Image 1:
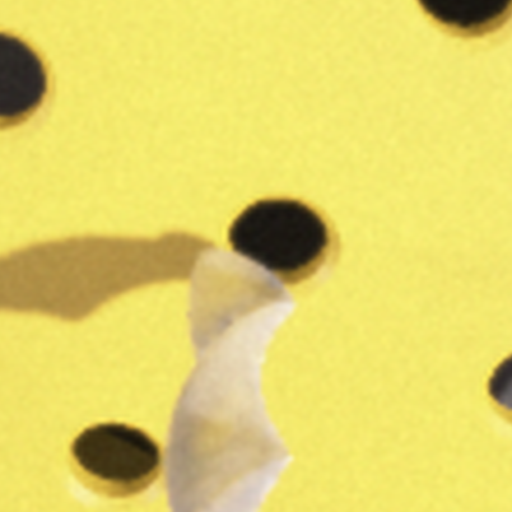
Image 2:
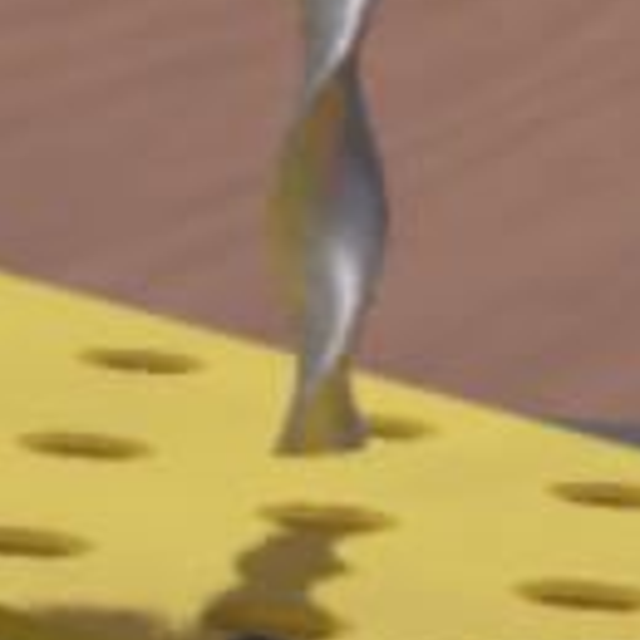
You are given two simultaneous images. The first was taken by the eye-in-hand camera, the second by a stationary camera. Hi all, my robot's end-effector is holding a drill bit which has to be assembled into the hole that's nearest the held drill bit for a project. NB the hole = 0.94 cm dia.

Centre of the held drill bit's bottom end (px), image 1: (243, 280)
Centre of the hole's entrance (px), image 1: (277, 248)
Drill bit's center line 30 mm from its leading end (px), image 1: (224, 479)
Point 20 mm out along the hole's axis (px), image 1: (278, 373)
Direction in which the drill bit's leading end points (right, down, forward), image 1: [0.02, -0.42, 0.91]
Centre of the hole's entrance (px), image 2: (327, 518)
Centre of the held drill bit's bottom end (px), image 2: (320, 450)
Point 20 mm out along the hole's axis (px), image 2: (348, 255)
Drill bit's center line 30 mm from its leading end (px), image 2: (331, 51)
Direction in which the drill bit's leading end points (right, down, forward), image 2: [-0.04, 0.97, 0.22]
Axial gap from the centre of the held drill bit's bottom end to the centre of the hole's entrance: 5.6 mm
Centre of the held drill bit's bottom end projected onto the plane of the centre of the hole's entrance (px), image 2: (315, 524)
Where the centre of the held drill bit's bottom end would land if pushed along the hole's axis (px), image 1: (244, 247)

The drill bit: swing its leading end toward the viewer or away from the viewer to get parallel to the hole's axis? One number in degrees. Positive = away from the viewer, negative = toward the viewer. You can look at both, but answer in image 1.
-3

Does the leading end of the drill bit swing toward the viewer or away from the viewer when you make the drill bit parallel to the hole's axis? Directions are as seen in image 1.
Toward

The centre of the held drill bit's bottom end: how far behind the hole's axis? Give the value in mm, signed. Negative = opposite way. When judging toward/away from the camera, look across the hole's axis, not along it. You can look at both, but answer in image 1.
0.0

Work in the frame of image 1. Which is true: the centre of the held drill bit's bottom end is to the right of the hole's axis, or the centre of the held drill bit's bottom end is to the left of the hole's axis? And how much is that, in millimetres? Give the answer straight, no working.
Left, 3.0 mm

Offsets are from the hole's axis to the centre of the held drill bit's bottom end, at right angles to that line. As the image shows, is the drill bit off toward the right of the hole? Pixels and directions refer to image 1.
No

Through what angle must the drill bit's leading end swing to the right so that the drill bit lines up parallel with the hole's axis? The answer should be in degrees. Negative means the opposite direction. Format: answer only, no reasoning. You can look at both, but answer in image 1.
-2

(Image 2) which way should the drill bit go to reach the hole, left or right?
right

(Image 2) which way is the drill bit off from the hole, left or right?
left

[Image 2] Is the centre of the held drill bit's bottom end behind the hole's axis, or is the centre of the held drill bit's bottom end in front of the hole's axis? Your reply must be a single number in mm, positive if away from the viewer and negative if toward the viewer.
-2.8

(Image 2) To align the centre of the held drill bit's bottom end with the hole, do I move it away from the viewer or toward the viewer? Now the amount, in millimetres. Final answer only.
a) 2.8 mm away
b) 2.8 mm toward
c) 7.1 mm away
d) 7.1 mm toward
a
